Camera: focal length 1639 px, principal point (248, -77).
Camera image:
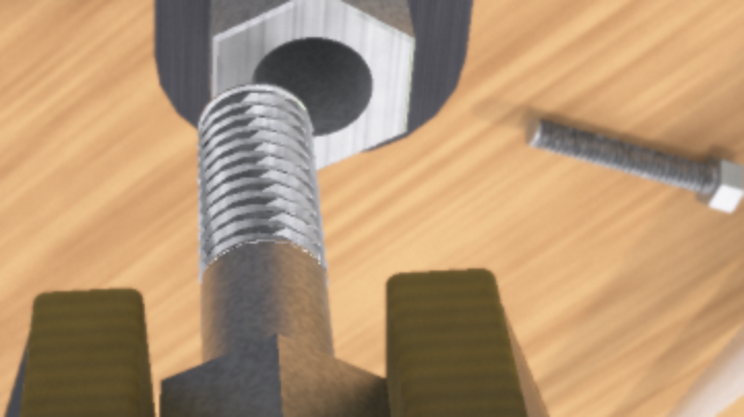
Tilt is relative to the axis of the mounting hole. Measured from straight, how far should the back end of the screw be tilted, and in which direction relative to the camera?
3°, toward the camera
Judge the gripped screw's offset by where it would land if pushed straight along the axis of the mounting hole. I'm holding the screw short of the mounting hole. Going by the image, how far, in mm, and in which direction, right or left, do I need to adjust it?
5 mm, right
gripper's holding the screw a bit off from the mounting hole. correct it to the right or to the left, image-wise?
to the right
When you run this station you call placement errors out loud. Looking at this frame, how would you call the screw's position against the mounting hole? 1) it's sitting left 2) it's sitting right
1
